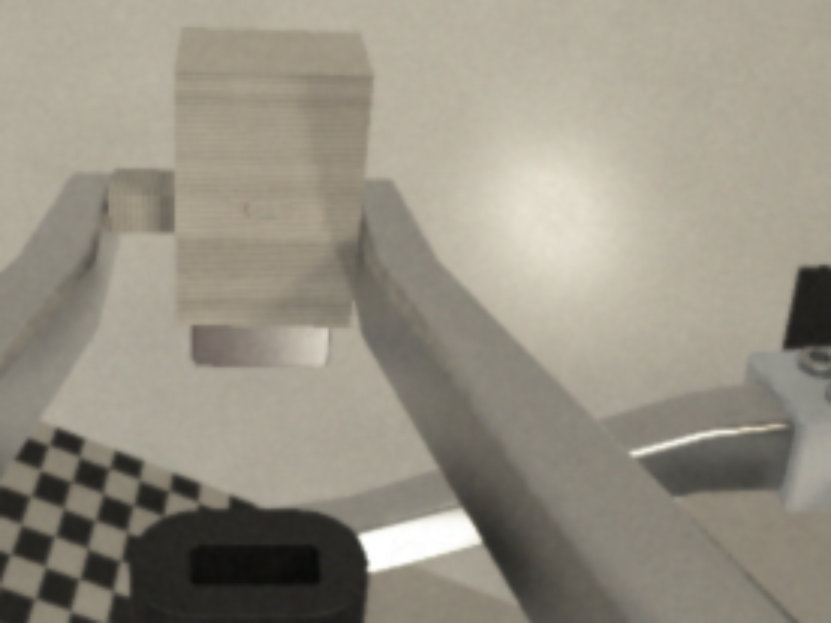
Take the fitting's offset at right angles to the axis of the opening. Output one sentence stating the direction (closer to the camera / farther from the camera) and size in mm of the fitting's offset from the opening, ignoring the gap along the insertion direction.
The fitting is 3 mm farther from the camera.
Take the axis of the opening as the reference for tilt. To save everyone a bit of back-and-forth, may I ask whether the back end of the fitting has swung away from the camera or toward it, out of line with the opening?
Toward
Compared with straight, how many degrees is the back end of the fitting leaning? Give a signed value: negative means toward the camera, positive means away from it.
-3°
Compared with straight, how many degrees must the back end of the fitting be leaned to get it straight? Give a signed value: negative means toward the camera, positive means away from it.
+3°
